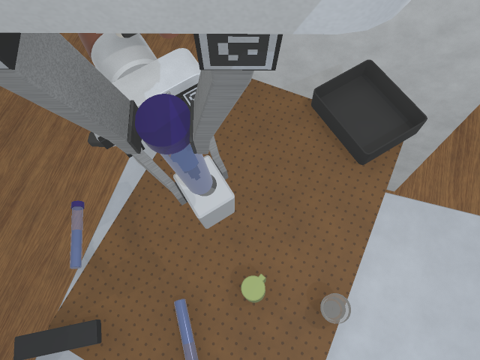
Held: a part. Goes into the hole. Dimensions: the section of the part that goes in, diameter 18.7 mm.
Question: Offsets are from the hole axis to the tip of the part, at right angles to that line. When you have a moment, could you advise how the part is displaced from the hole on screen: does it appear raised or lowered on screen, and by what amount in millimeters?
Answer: Lowered, 5.6 mm

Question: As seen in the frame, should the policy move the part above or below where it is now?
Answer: Above

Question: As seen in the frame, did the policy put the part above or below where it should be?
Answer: Below

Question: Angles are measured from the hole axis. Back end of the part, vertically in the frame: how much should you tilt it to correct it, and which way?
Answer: 2°, up

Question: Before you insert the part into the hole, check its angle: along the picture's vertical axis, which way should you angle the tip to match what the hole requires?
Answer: Down

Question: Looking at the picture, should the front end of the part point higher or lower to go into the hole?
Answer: lower
